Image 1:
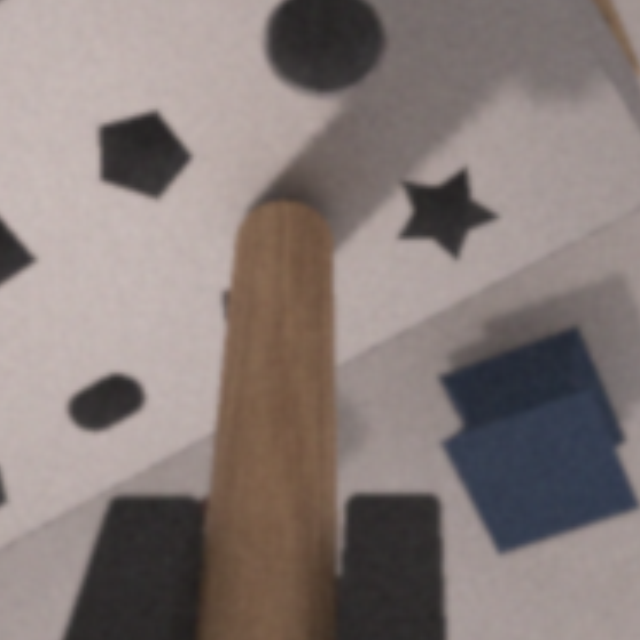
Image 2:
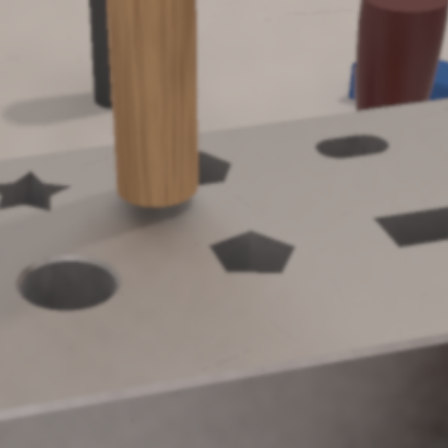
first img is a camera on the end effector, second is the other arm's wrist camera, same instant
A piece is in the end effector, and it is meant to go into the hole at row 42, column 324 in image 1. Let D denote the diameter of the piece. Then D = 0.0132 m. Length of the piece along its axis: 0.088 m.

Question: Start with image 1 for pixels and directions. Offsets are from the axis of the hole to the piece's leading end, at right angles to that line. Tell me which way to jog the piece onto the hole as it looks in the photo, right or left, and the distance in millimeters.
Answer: Right, 1.5 millimeters

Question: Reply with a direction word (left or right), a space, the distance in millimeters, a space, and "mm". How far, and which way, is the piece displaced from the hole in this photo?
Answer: left 1.5 mm

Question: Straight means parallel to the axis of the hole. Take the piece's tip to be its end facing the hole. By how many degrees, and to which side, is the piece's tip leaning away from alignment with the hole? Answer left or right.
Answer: 3 degrees, left

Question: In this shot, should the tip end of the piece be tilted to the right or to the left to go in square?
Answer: It should be tilted to the right.

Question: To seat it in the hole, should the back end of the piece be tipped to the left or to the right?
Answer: left

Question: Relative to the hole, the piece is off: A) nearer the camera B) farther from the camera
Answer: B
